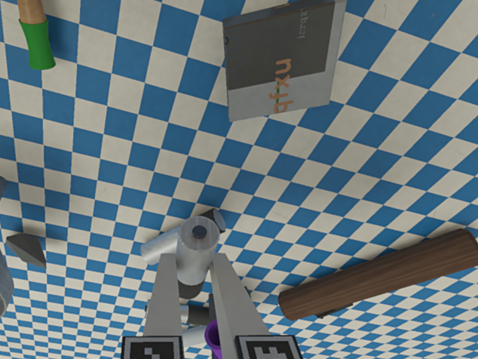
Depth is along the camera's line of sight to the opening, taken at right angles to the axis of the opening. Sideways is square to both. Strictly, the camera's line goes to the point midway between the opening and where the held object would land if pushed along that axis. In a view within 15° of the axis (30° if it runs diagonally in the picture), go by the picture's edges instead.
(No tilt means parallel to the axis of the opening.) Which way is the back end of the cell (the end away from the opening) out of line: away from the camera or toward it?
Toward it
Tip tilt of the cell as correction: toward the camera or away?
As correction, the tip should be tilted 25.4° toward the camera.
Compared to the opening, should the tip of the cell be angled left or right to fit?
Right.
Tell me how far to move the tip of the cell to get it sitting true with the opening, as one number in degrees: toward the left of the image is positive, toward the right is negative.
-15.9°
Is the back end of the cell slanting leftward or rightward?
It slants rightward.
